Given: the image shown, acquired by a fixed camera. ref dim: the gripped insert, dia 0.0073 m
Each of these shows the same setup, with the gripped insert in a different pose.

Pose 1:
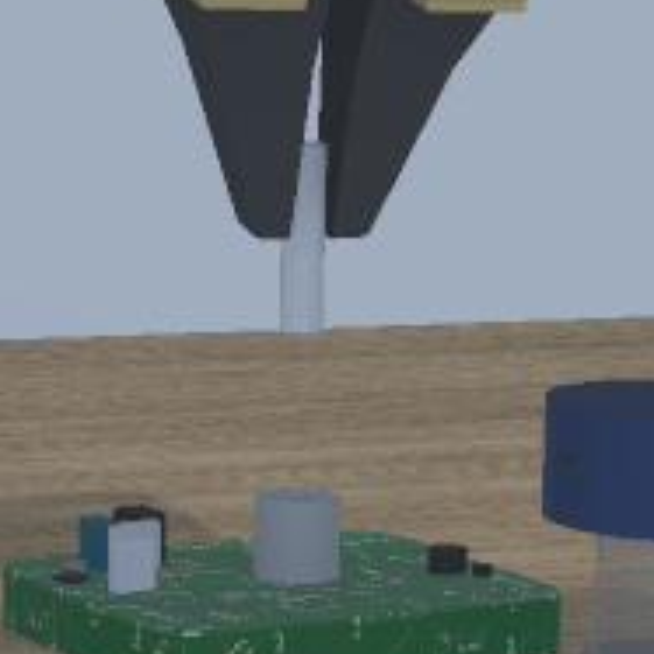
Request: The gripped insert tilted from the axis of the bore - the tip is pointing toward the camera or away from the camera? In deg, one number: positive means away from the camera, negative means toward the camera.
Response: 0
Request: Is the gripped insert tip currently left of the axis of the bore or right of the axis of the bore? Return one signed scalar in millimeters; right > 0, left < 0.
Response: 0.0
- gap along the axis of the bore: 28.1 mm

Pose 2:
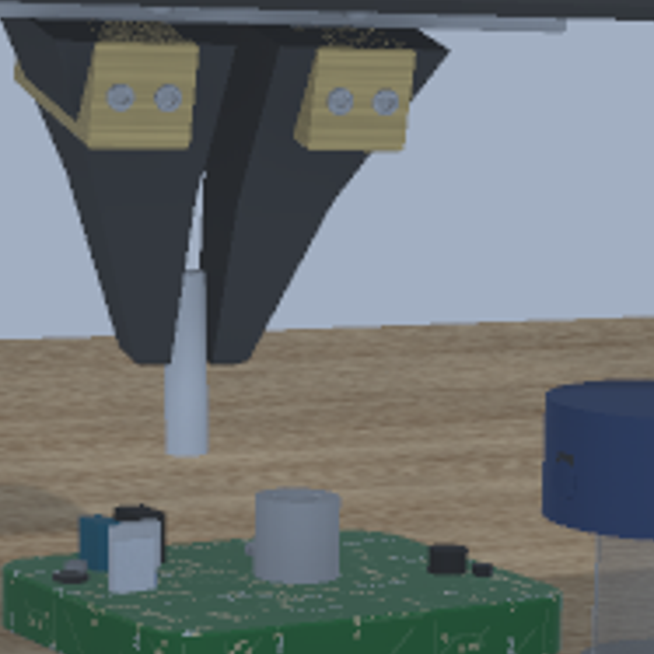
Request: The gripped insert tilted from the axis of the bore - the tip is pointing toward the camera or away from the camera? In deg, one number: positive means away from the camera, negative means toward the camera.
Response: 1
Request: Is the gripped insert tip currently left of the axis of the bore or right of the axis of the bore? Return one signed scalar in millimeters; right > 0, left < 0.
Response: -19.0
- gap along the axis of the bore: 5.3 mm
